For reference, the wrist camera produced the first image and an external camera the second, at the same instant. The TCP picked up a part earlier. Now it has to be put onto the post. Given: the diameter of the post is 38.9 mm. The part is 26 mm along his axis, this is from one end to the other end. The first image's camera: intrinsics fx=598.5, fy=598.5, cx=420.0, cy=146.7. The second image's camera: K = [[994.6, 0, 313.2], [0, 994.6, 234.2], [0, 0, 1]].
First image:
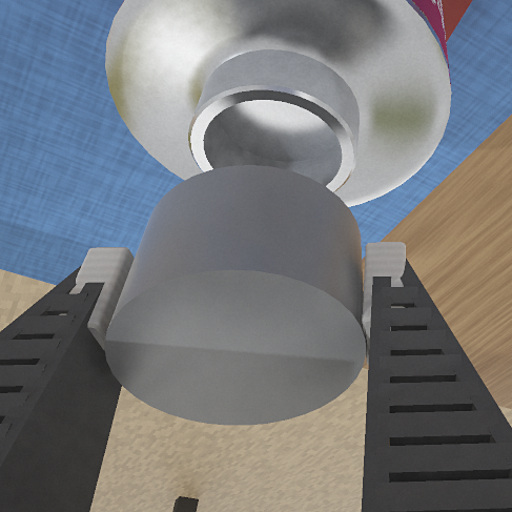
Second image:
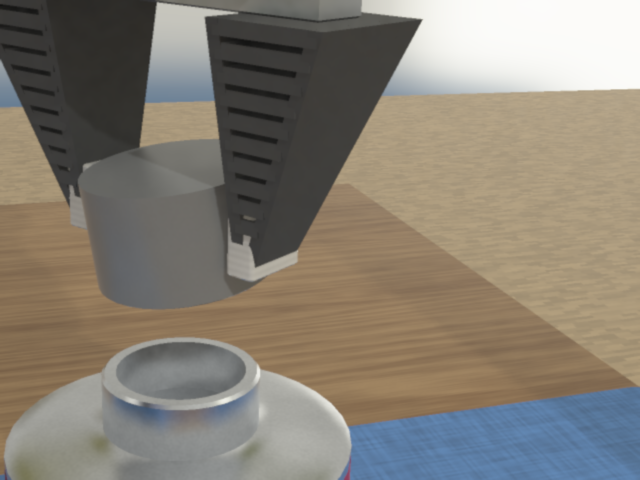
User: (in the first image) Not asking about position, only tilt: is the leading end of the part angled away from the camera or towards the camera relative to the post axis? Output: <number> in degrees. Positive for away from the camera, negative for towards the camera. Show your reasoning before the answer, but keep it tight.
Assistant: If it were straight, the part would be seen about 54° from end-on
It's seen about 45° from end-on
Its tail end leans 54 - 45 = 9° towards the camera, so its leading end points away from the camera
So: 9
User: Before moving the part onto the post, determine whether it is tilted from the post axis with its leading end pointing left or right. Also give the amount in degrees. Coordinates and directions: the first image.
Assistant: Left, 2°
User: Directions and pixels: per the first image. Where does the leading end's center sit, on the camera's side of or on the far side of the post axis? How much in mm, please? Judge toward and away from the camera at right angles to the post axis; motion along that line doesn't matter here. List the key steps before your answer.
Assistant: The first image: leading end at (257, 246), post at (273, 153)
The second image: leading end at (188, 270), post at (181, 369)
Let g be the gap along the axis, d the offset away from the first image's camera, and s the offset to the right in the first image
s ≈ 0.7 mm
In the first image it looks 19.5 mm out along the axis: 0.71 g + 0.71 d = 19.5
In the second image it looks 1.6 mm across the axis (right is positive): 0.87 d - 0.49 s = 1.6
Solving: g = 25.2 mm, d = 2.2 mm
So: Far side, 2.2 mm
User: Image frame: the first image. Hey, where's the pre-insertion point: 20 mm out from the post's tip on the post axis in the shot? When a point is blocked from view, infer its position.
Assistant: (259, 219)
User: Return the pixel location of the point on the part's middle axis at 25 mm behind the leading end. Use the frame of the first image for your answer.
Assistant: (241, 350)
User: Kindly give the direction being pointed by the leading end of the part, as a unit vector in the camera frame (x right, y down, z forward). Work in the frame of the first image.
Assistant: [-0.11, -0.58, 0.81]
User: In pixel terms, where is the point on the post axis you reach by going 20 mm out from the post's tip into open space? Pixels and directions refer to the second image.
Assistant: (181, 293)
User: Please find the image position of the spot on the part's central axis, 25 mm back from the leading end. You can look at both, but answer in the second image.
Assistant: (172, 171)
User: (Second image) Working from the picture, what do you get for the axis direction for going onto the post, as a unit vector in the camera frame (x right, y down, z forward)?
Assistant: [-0.04, 0.95, 0.32]
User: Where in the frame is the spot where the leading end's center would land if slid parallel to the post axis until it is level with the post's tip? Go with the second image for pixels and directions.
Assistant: (187, 365)
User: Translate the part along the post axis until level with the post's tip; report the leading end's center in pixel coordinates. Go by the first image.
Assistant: (275, 160)
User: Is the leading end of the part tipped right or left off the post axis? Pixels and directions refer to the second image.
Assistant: Right
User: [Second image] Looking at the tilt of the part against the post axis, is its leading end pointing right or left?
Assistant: Right
